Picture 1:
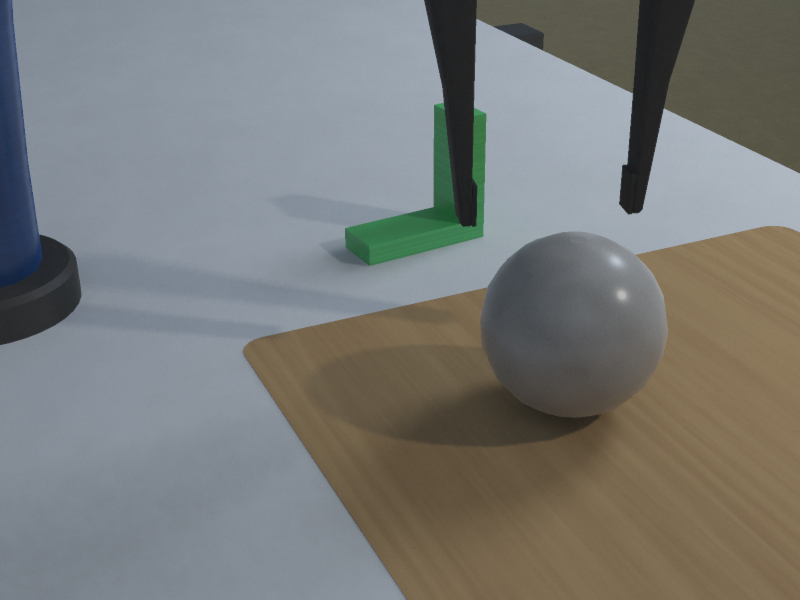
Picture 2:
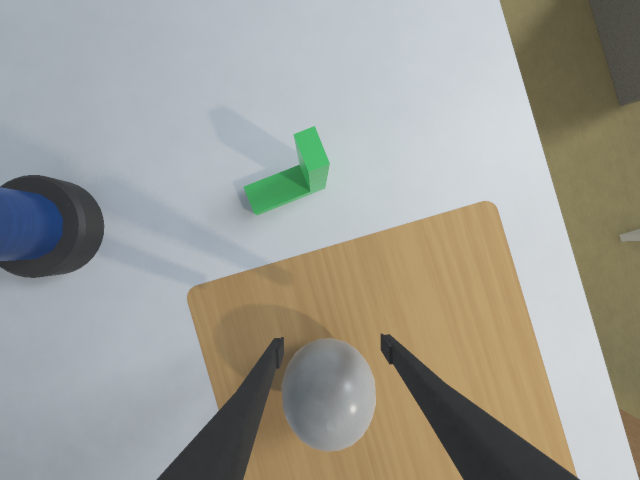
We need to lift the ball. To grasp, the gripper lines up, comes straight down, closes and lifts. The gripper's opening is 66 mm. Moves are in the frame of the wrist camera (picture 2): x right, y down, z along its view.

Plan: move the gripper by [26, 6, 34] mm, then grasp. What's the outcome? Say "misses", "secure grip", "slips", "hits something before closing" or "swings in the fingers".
hits something before closing

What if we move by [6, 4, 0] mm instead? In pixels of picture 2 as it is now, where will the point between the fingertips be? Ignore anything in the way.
[340, 349]

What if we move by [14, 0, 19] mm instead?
[348, 332]

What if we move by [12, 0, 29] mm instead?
[345, 327]

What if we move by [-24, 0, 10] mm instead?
[299, 337]

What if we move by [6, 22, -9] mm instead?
[342, 384]

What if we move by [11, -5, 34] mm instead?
[342, 318]
